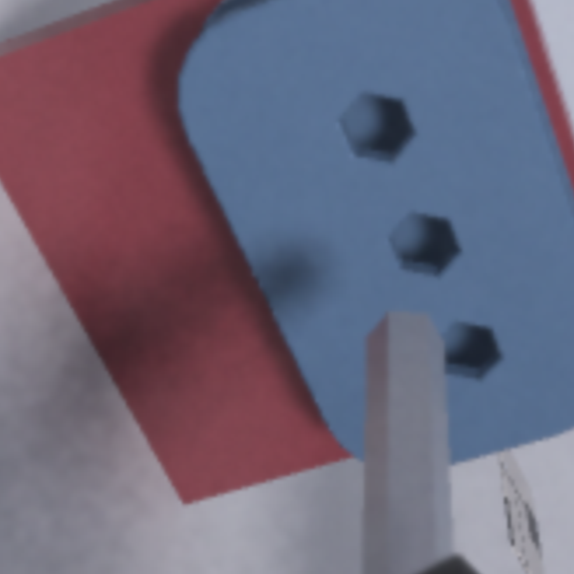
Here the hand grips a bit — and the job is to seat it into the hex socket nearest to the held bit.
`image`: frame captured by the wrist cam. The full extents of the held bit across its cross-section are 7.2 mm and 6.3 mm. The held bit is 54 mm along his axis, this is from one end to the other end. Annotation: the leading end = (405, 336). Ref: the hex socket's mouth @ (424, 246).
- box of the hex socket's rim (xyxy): [389, 215, 458, 276]
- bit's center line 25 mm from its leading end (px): (407, 524)
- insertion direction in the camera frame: [0.03, -0.54, 0.84]
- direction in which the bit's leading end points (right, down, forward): [-0.03, -0.65, 0.76]
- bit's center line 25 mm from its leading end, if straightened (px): (388, 493)
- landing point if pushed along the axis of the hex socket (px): (417, 223)
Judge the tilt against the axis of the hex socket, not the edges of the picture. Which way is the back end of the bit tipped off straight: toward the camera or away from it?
The back end is tipped away from the camera.
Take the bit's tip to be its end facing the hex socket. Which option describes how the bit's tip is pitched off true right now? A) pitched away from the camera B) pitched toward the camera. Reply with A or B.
B
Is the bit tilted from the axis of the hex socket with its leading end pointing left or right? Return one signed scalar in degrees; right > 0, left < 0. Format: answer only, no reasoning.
-4
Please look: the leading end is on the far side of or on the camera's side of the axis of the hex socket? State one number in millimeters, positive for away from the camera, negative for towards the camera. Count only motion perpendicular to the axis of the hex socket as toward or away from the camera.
-2.6
